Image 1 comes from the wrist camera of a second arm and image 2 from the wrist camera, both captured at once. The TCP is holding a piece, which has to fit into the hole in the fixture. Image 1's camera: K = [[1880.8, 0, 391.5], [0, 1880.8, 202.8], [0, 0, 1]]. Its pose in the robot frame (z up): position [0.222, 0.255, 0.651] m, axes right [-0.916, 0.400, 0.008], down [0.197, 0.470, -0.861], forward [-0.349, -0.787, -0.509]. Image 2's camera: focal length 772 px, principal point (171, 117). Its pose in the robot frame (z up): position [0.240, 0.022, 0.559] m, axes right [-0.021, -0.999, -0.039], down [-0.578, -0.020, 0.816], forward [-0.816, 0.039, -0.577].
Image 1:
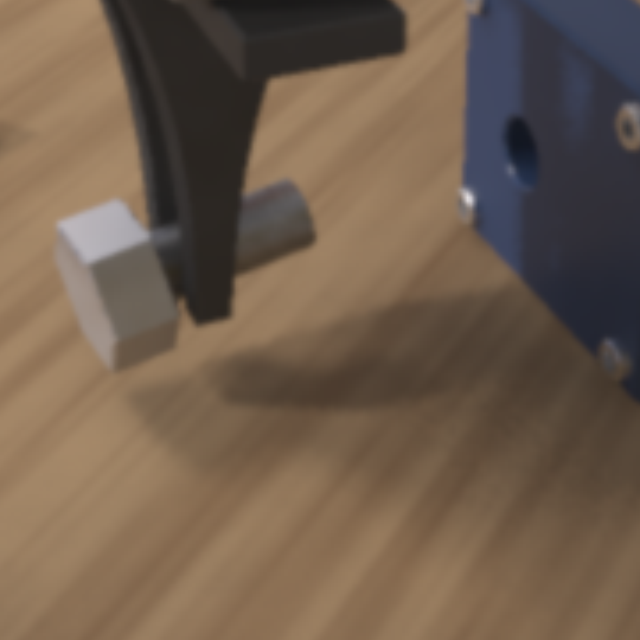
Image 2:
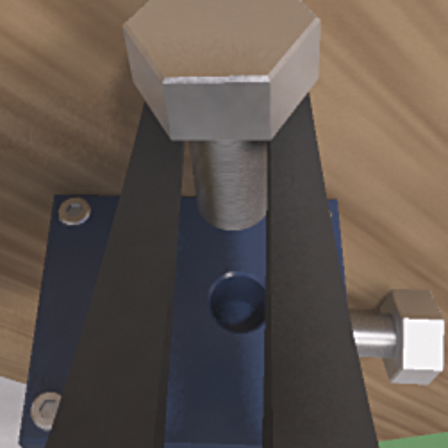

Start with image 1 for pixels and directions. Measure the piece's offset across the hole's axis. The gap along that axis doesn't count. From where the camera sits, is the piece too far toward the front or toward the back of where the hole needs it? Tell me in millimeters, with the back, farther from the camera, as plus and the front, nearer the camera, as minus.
-1.9 mm

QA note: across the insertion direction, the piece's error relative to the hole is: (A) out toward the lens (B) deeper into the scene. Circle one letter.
A
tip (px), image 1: (298, 212)
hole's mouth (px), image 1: (520, 152)
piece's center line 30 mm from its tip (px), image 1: (123, 283)
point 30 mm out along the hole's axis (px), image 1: (354, 189)
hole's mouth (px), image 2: (239, 301)
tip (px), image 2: (233, 200)
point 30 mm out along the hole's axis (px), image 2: (246, 233)
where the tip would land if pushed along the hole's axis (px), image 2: (227, 299)
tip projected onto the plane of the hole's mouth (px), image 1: (527, 161)

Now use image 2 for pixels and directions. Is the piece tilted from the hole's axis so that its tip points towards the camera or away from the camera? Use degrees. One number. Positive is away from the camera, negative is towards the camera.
-8

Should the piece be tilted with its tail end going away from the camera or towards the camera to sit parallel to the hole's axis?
towards

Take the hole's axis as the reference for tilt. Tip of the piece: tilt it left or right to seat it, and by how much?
Left by 5°

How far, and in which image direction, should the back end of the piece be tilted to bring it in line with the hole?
5° to the right

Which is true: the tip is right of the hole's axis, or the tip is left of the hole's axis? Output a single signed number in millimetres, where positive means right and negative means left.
-2.5

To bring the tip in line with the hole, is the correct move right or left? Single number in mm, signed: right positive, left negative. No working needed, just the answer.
2.5
